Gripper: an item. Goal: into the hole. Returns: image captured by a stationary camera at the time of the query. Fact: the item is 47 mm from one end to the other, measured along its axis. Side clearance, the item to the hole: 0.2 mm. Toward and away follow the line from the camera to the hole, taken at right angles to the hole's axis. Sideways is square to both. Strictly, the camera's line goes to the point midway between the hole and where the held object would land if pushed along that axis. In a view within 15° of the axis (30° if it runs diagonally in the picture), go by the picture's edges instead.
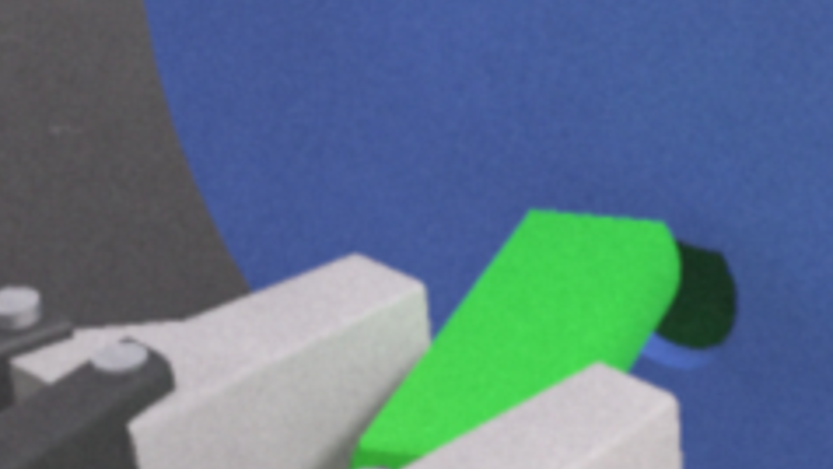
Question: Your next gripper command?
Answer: Swing the item's rear end 12 degrees up in the image and 15 degrees away from the camera, pivoting on its tip. Shift the item 5.7 mm down in the image and 4.5 mm away from the camera. Then slide it straight in.
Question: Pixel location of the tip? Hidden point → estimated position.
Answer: (600,257)
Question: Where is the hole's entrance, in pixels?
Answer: (663,284)
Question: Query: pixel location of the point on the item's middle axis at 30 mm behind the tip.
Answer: (499,405)
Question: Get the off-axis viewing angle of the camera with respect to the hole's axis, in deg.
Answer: 45 degrees
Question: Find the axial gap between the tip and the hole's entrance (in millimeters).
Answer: 9.5 mm
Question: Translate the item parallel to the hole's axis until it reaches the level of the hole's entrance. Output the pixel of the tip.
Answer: (657,218)
